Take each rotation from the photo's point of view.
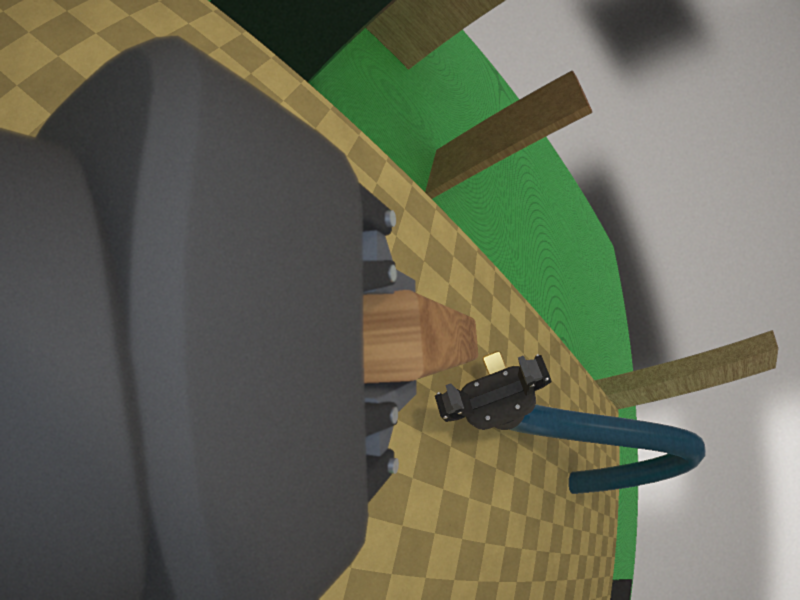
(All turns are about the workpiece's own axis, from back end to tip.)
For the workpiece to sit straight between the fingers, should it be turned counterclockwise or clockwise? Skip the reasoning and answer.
clockwise
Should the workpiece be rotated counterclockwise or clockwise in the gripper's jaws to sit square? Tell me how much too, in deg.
5° clockwise
